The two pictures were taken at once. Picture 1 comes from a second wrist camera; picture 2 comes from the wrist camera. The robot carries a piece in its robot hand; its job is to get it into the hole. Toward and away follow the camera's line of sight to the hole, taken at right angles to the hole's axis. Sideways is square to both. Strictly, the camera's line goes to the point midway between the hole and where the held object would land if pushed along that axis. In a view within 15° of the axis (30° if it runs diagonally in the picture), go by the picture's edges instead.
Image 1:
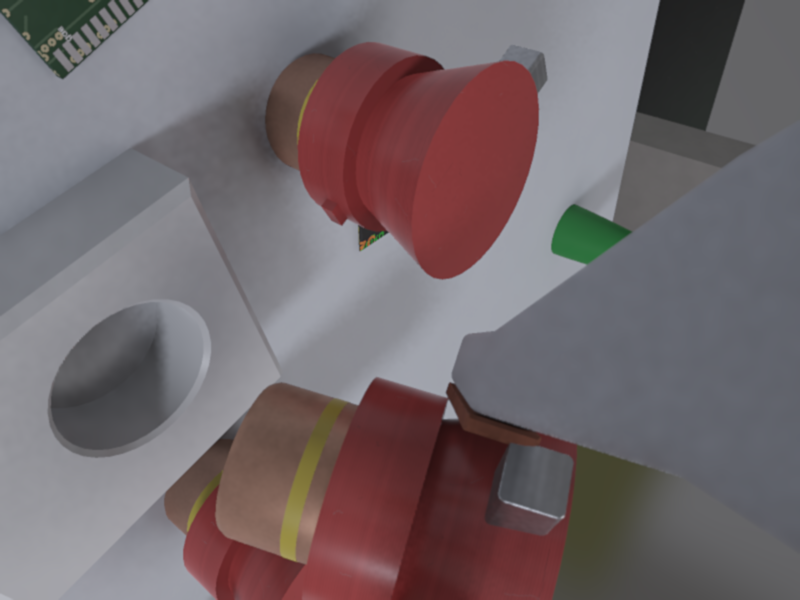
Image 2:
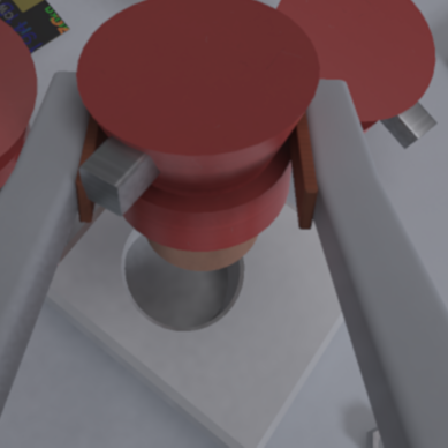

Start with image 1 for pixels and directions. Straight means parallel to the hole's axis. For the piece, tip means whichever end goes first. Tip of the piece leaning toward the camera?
Yes
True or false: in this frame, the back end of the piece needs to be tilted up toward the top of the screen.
False
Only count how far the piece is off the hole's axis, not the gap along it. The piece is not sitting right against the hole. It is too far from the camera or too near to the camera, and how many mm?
Too far from the camera, by 5 mm.
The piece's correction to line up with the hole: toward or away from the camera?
Toward
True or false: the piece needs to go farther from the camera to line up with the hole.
False
